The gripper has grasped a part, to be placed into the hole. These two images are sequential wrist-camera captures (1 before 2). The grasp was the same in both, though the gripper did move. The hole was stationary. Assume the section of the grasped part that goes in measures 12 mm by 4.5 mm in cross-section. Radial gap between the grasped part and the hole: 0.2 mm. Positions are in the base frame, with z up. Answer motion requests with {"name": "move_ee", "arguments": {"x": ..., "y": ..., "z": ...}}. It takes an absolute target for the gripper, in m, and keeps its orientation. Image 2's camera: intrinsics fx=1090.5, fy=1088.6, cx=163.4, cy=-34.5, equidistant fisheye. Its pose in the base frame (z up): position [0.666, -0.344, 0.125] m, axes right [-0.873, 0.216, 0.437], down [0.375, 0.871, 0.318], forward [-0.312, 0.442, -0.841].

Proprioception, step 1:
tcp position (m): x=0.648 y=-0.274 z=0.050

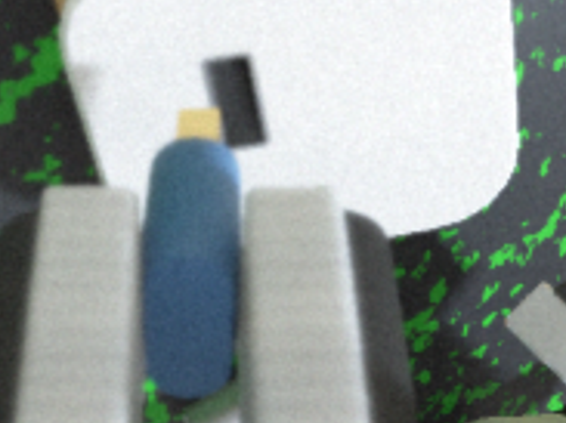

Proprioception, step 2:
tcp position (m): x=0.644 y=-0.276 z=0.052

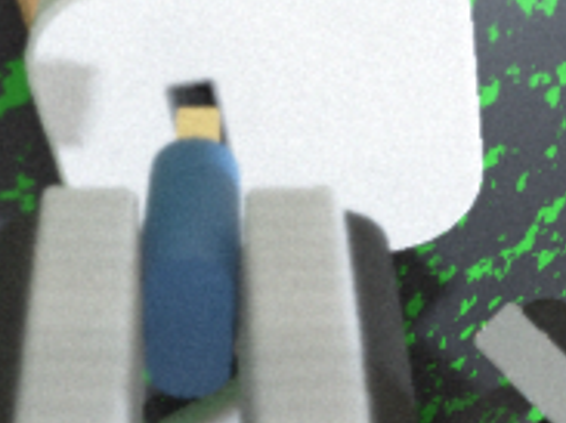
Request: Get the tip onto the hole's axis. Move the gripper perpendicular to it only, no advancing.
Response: {"name": "move_ee", "arguments": {"x": 0.644, "y": -0.274, "z": 0.052}}
